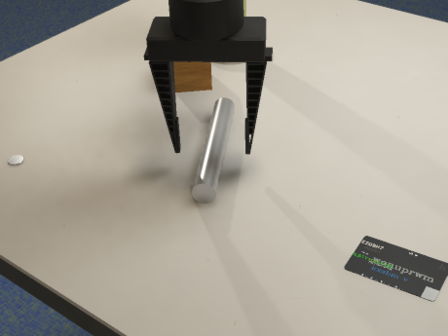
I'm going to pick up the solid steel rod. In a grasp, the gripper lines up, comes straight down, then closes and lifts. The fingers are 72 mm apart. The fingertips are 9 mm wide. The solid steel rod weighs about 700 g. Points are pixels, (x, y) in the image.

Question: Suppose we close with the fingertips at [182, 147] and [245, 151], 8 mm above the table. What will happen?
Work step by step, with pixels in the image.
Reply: Way in: clear.
The fingers overlap it by 17 mm from their tips.
Width at the pads: 25 mm
Once gripped, the pads press on it head-on.
Weight: about 700 g
Center of mass: [215, 146], 1 mm horizontally from the middle of where it's gripped
The pads can hold that.
Answer: It's held firmly, and lifts cleanly.
